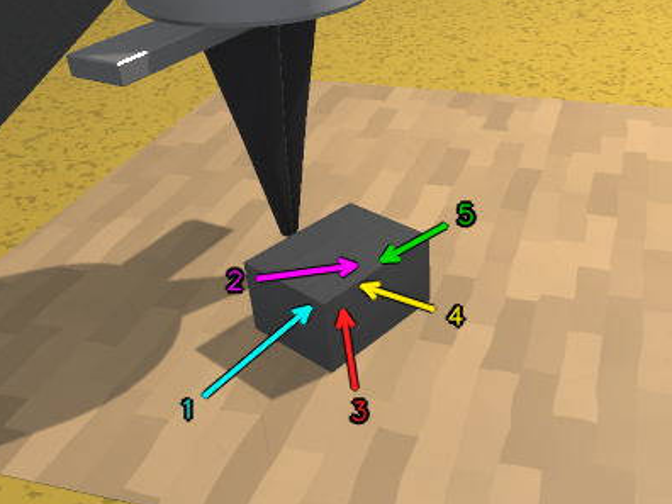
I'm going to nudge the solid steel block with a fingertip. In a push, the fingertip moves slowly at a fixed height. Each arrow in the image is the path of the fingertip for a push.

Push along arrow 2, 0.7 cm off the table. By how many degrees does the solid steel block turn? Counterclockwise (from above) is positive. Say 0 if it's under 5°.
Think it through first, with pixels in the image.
The push goes from (258, 278) to (354, 265).
In the image, it goes mostly right.
The center of mass is at (341, 282). Projected to the push's height, it's at (343, 297).
The push's line passes above the center of mass.
Pushing right, above the center of mass, turns it clockwise.
Answer: -24
